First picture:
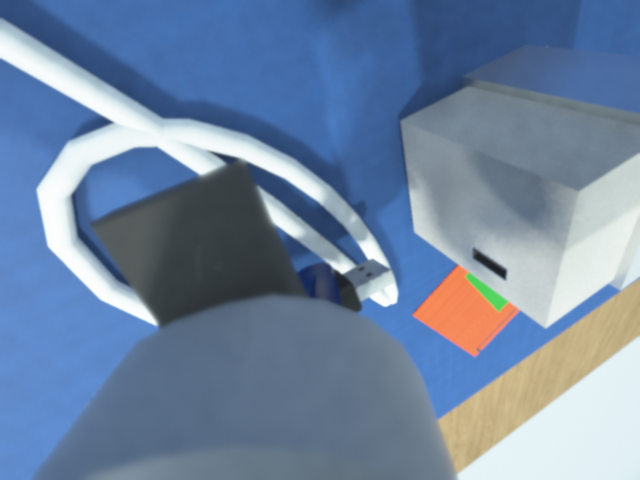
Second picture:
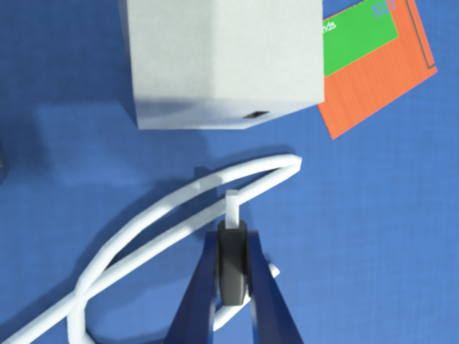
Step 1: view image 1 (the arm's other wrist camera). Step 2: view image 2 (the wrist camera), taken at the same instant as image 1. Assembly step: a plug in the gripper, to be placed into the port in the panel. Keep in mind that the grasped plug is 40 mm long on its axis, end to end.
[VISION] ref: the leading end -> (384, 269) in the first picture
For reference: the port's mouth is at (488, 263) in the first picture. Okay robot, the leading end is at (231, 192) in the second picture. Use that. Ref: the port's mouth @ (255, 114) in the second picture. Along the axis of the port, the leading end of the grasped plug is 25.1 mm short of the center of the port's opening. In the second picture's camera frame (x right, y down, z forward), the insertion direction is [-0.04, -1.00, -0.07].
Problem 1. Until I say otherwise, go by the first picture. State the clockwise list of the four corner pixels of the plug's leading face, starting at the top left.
(372, 257), (391, 269), (396, 282), (377, 269)
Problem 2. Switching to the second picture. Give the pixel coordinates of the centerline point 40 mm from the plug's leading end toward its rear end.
(232, 296)
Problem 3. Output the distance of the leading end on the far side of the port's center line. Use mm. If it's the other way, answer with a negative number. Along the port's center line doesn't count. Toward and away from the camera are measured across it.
13
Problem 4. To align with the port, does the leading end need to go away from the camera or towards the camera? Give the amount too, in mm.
Towards, 13 mm
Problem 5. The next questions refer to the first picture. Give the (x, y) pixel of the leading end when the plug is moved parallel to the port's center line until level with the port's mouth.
(450, 229)
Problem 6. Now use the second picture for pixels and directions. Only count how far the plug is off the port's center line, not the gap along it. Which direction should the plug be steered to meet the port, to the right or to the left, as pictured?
It should be steered to the right.
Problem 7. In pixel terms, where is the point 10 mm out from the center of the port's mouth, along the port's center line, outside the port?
(256, 147)
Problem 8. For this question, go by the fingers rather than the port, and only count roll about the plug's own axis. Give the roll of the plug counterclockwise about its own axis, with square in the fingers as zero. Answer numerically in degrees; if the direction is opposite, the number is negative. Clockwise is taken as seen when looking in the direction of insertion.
0
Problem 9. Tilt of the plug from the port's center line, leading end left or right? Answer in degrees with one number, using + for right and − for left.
2
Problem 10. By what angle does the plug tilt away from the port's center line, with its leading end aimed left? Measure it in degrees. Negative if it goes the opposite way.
-2
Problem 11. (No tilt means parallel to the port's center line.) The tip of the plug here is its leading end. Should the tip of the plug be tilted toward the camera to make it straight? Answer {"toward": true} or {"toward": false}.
{"toward": false}
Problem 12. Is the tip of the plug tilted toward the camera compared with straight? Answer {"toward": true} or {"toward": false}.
{"toward": true}
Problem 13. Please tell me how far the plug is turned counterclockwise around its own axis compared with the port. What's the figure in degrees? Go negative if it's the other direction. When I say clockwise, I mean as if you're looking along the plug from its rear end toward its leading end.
19
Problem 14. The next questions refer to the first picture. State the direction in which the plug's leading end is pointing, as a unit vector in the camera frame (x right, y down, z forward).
[0.88, -0.44, 0.18]
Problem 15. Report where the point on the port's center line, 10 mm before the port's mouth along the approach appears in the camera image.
(461, 280)
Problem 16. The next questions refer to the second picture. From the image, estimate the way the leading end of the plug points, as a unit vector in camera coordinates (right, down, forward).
[-0.01, -1.00, -0.10]
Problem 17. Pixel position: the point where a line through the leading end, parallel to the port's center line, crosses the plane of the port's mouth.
(228, 122)
